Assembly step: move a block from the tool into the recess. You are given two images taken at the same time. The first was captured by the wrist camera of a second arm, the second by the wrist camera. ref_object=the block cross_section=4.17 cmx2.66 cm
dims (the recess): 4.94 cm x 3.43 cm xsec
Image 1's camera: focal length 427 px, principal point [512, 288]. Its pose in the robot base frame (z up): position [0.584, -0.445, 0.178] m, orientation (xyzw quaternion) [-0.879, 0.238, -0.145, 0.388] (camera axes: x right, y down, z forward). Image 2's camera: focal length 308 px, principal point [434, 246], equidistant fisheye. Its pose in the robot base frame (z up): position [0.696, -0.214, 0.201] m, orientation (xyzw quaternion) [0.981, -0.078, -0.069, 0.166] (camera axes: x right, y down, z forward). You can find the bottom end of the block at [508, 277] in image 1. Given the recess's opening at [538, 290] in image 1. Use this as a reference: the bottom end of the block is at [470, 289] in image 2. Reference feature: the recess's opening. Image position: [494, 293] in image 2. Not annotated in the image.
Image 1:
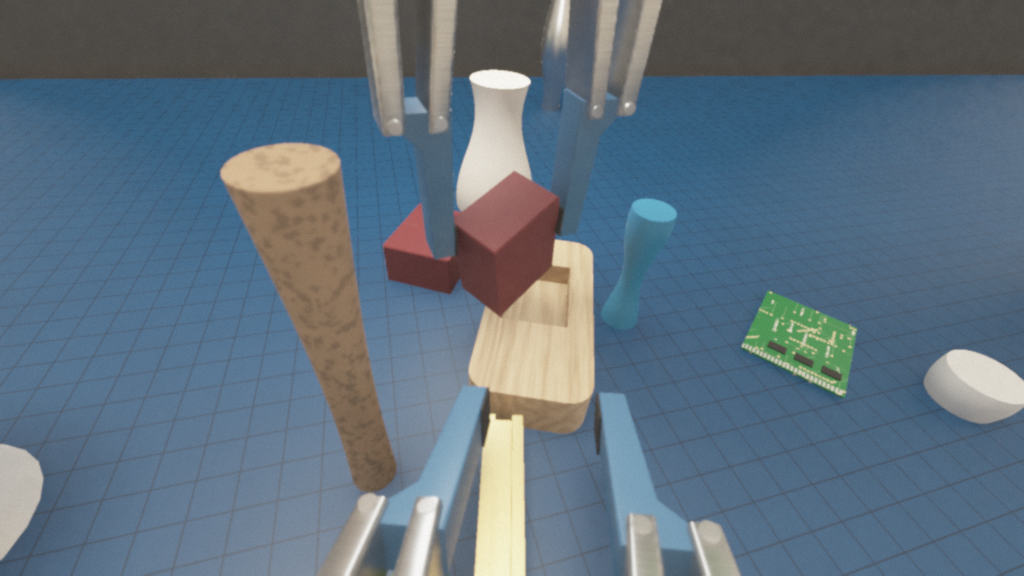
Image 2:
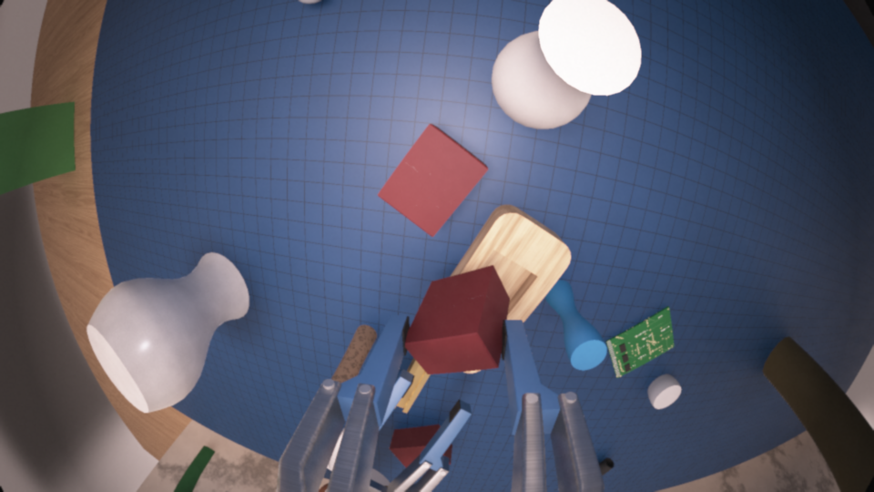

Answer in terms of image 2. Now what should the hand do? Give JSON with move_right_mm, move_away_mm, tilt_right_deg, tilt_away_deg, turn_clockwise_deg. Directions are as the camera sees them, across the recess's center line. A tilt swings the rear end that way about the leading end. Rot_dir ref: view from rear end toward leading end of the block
{"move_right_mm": 14.8, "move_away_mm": 8.4, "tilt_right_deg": 12, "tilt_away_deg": -12, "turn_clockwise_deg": -34}
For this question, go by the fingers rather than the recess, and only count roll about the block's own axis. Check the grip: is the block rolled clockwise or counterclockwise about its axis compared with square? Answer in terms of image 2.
counterclockwise
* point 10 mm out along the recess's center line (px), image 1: [540, 276]
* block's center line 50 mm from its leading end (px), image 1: [505, 212]
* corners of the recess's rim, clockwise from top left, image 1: [513, 259], [570, 267], [567, 327], [500, 317]
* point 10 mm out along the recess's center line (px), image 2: [495, 301]
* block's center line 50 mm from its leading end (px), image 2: [450, 353]
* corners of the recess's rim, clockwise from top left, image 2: [493, 249], [538, 276], [494, 331], [452, 308]
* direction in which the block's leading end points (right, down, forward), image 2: [0.28, -0.53, 0.80]
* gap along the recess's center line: 8.3 mm
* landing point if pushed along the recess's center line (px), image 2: [470, 283]
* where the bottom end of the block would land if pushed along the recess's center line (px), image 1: [507, 289]
